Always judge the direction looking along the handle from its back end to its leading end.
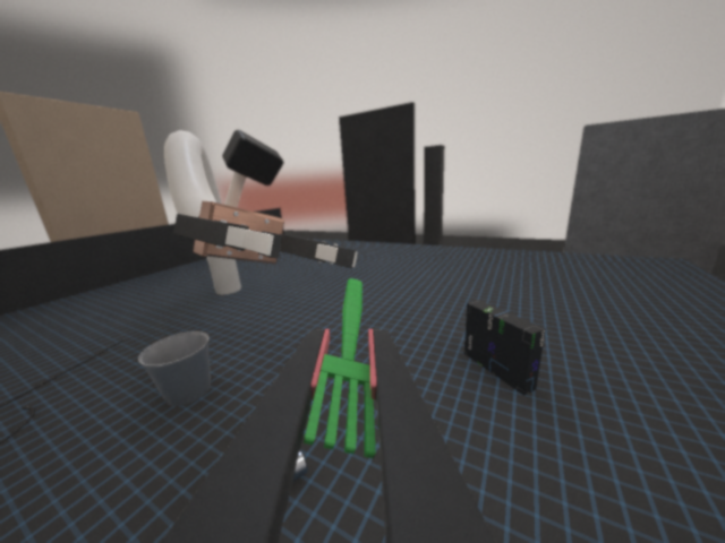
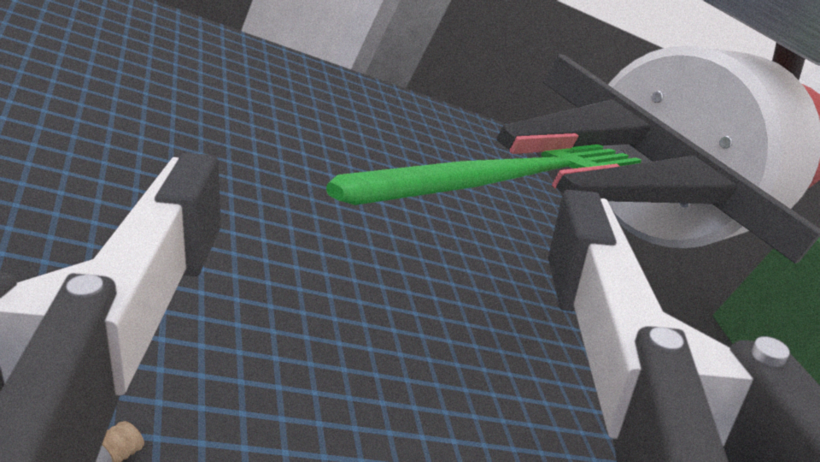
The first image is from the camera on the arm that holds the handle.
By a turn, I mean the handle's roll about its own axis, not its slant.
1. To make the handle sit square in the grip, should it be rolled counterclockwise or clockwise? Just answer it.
counterclockwise
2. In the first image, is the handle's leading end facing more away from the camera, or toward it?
away
